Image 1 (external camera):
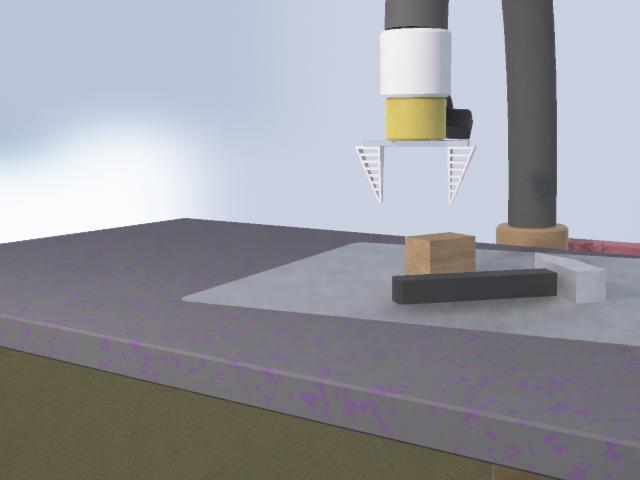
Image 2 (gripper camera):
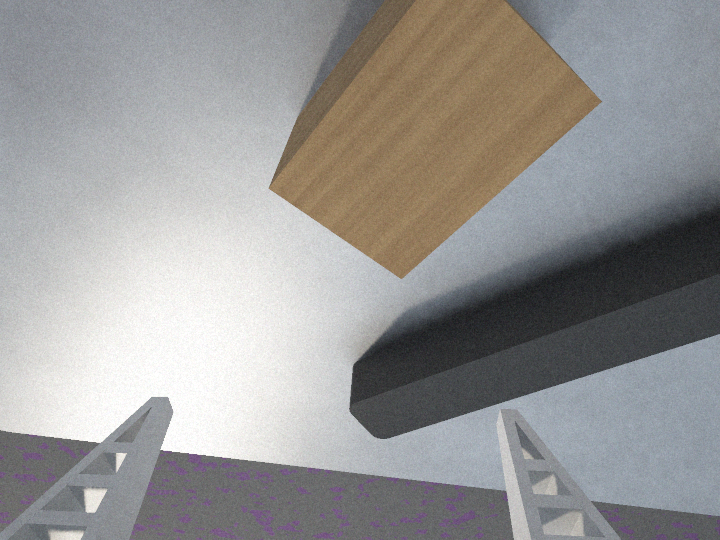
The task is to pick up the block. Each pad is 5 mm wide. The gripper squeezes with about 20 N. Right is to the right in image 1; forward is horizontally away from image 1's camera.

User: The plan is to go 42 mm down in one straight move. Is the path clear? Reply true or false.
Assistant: true
